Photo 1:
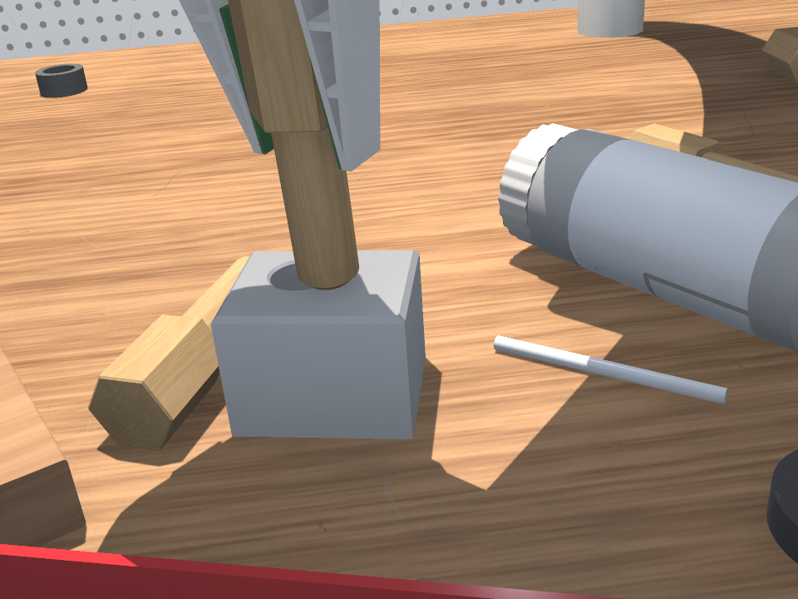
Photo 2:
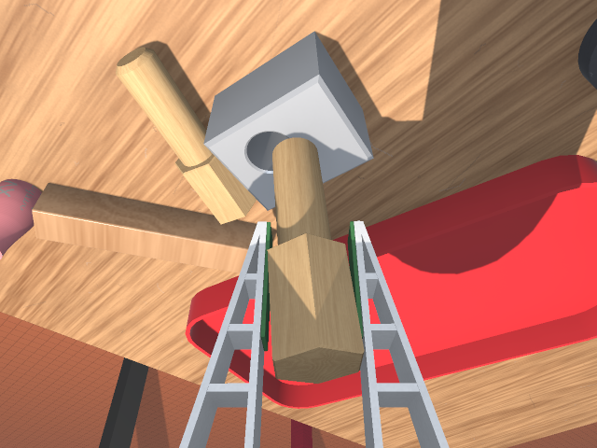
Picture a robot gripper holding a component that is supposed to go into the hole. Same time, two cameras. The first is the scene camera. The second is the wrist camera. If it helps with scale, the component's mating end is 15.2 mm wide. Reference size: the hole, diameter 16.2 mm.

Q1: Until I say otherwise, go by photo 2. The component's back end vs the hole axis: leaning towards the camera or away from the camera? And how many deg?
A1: 6.3° away
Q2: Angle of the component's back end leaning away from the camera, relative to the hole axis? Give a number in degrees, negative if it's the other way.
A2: 6.3
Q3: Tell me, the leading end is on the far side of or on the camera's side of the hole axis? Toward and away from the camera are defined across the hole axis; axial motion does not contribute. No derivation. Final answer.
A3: Camera's side
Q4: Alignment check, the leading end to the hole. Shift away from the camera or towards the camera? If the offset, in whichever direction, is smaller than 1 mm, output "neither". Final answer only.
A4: Away
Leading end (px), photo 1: (329, 276)
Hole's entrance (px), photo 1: (302, 273)
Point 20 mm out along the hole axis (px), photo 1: (292, 199)
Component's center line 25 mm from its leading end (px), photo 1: (315, 186)
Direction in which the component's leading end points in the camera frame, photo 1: [0.09, 0.81, 0.58]
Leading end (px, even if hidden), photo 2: (294, 151)
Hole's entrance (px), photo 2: (270, 153)
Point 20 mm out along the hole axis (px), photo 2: (268, 191)
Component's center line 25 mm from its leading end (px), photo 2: (300, 207)
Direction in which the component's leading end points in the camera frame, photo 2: [-0.08, -0.78, 0.62]
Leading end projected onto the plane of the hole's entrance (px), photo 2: (294, 149)
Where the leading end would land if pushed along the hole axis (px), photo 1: (329, 279)
